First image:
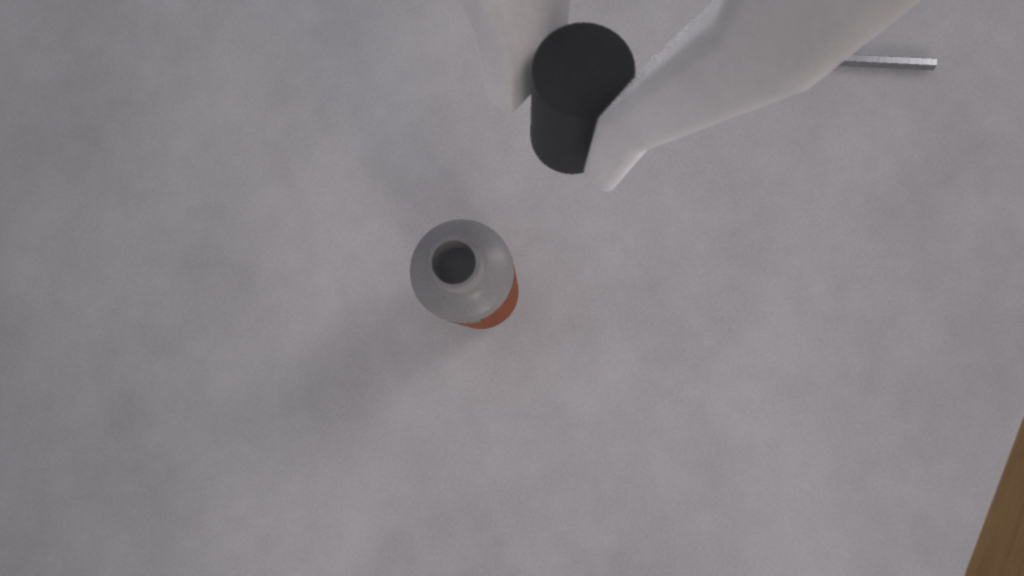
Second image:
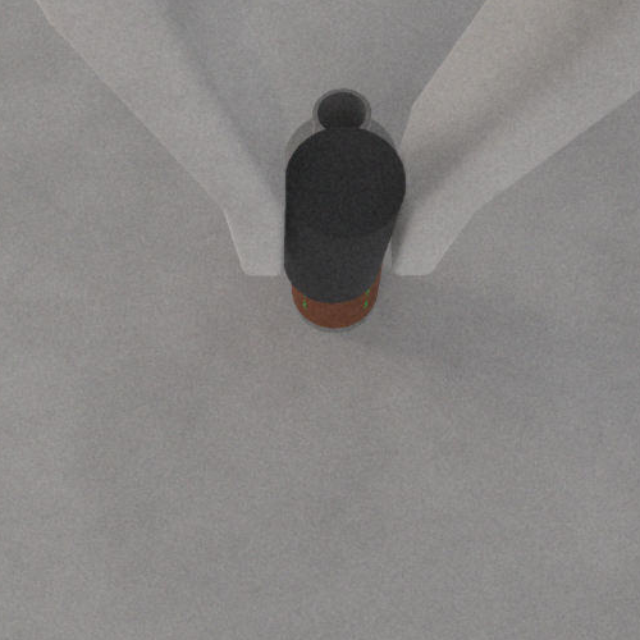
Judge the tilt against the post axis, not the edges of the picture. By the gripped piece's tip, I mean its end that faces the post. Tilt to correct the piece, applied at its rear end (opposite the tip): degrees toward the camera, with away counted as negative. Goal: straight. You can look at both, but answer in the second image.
-5°
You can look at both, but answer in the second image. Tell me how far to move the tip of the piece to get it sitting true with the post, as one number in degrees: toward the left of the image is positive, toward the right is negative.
-3°
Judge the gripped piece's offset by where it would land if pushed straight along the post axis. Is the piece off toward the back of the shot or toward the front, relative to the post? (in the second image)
Toward the front
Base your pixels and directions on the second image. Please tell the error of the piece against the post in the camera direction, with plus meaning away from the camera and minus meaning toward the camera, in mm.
-38.1 mm
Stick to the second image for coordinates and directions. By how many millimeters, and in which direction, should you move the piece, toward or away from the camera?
38.1 mm away from the camera
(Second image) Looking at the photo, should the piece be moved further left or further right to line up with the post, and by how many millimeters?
Further right, 0.9 mm
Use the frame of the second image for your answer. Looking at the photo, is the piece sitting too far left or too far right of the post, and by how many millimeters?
Too far left, 0.9 mm
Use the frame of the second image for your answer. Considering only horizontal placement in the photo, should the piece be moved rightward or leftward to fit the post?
It should be moved rightward.
